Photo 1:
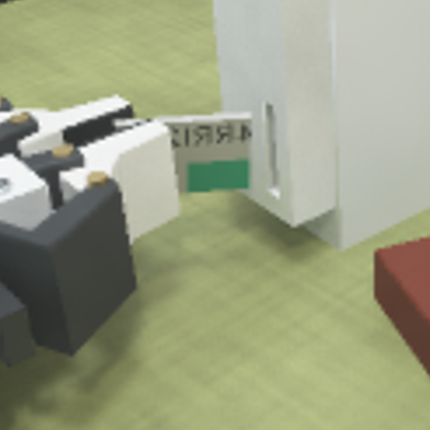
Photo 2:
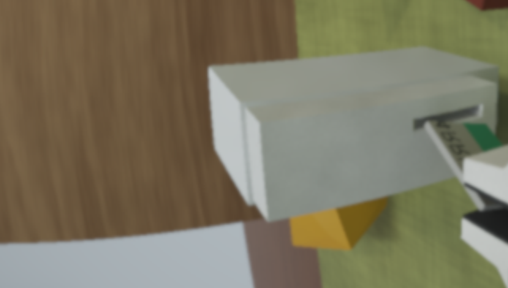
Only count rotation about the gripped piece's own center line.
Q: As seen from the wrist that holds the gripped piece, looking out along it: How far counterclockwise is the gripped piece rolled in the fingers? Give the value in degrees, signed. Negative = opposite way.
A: -16
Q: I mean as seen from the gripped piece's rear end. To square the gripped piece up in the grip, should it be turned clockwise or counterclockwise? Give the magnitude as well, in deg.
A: 16° counterclockwise
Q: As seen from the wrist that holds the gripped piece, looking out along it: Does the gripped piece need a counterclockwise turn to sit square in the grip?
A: yes
